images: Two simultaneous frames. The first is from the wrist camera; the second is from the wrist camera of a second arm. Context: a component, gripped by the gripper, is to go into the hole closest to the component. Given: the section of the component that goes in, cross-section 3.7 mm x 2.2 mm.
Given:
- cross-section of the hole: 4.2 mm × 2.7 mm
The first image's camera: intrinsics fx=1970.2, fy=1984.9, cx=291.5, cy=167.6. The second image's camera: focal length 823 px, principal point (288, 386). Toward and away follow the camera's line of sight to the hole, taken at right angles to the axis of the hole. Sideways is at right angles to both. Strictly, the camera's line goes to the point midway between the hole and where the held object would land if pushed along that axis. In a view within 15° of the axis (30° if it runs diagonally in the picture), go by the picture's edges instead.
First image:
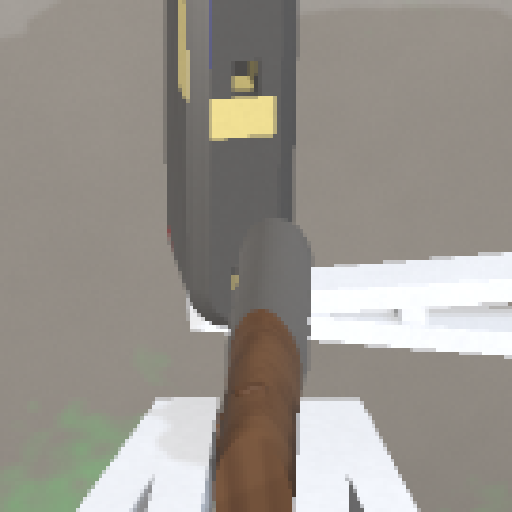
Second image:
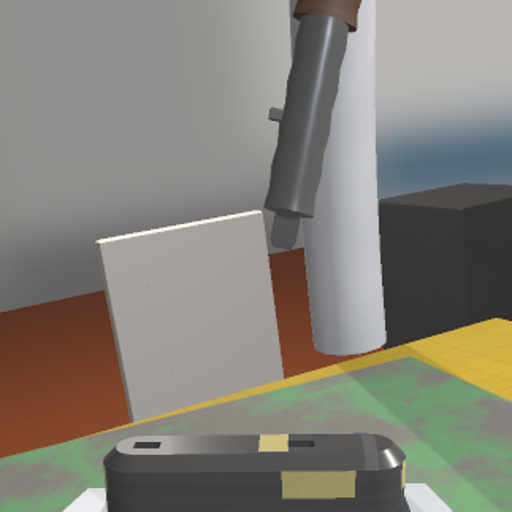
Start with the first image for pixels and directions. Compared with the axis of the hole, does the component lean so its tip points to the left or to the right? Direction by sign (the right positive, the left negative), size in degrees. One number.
8
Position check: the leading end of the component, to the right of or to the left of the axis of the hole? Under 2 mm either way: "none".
Left
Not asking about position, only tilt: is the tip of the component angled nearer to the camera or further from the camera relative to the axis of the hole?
Further
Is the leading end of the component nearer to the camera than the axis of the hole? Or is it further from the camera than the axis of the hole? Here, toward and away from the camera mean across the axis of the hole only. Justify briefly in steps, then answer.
The first image: tip at (277, 241), hole at (246, 79)
The second image: tip at (281, 247), hole at (301, 443)
Let g be the gap along the axis, d the offset away from the first image's camera, and s the offset to the right in the first image
s ≈ -4.0 mm
In the first image it looks 14.5 mm out along the axis: 0.45 g + 0.89 d + 0.02 s = 14.5
In the second image it looks 29.2 mm out along the axis: 0.92 g - 0.15 d - 0.35 s = 29.2
Solving: g = 30.4 mm, d = 1.0 mm
Final answer: Further
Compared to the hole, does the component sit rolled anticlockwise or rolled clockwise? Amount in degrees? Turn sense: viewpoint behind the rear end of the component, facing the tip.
Anticlockwise, 6°
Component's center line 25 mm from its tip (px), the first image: (269, 334)
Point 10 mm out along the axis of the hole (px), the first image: (266, 119)
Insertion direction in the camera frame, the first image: [-0.22, -0.44, 0.87]
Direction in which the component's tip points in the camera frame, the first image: [0.02, -0.26, 0.97]
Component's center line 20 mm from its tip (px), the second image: (307, 113)
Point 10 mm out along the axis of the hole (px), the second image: (300, 383)
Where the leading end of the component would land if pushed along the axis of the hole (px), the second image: (284, 436)
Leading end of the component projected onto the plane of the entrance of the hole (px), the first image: (216, 104)
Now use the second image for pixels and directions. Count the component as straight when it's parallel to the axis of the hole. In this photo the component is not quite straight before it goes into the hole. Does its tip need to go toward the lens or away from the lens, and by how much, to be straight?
Away from the lens, 14°
